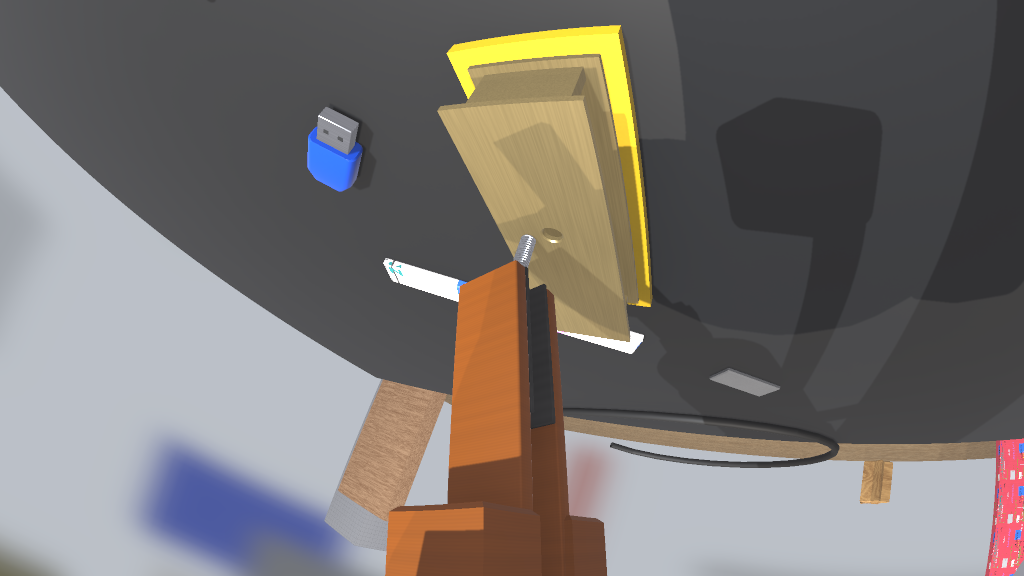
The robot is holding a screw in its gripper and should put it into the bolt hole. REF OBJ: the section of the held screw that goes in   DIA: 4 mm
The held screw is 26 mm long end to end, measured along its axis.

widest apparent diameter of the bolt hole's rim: 21 px
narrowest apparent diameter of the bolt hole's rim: 12 px
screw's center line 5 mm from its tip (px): (523, 254)
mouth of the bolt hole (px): (552, 235)
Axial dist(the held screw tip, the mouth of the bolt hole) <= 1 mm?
yes
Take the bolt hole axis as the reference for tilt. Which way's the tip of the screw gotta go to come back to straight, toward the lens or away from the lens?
Toward
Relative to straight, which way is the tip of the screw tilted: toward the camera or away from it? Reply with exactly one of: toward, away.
away
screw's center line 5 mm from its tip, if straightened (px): (522, 256)
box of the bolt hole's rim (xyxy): [542, 228, 562, 241]
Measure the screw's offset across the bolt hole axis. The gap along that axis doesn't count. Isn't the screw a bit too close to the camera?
No
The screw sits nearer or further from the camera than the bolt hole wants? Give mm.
Further, 4.7 mm.
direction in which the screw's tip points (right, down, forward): [0.26, -0.79, 0.55]
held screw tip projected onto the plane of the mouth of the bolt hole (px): (529, 238)
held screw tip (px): (528, 239)
